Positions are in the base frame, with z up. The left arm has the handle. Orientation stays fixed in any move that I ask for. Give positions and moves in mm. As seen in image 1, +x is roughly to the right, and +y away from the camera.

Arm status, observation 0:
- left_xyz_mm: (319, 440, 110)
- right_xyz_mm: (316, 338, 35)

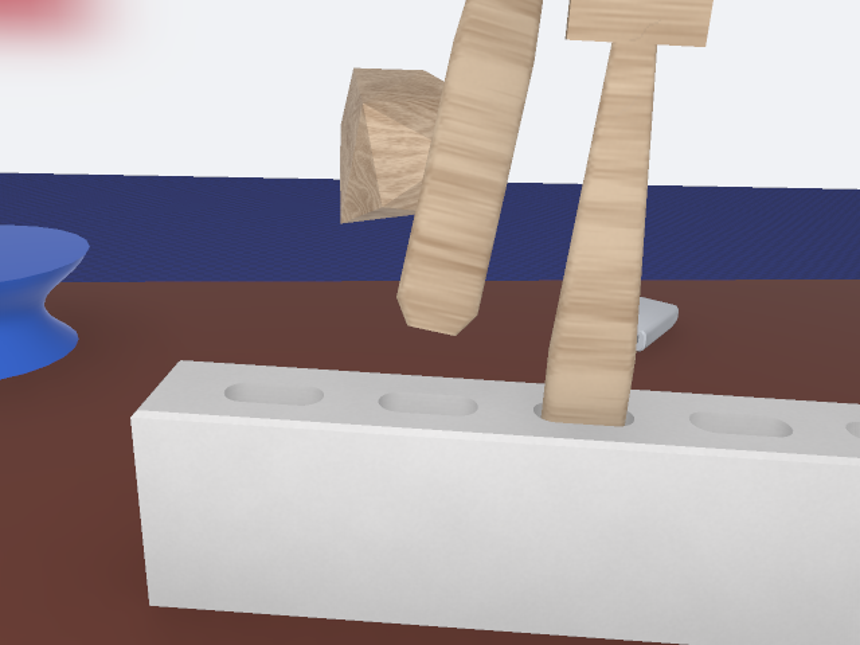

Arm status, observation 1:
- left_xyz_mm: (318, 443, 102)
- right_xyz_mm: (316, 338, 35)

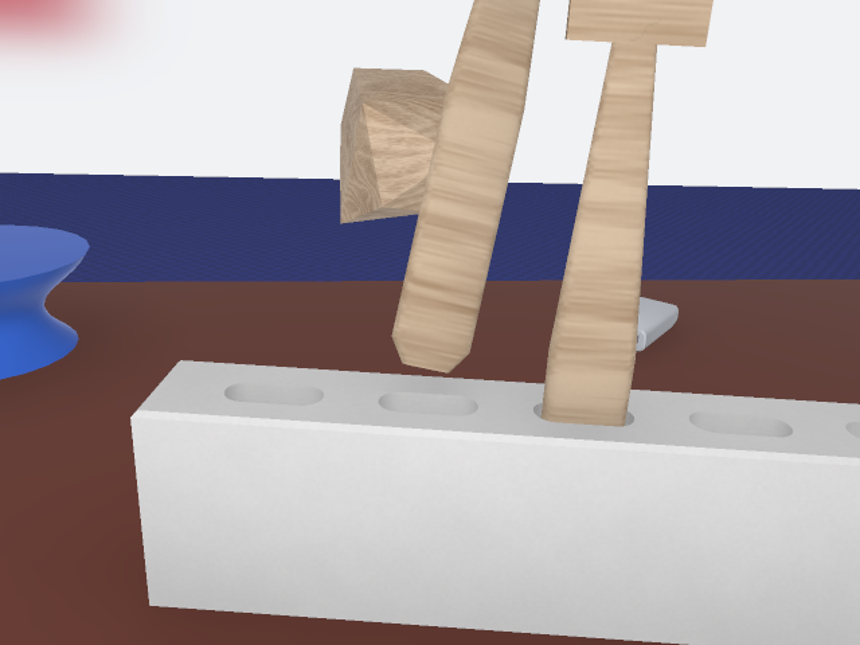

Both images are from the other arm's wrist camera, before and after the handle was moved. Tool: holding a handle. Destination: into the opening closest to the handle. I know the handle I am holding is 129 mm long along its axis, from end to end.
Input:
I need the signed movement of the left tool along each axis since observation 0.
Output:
(-1, 3, -8)

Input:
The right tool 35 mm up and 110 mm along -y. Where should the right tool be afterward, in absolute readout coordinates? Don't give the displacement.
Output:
(316, 228, 70)
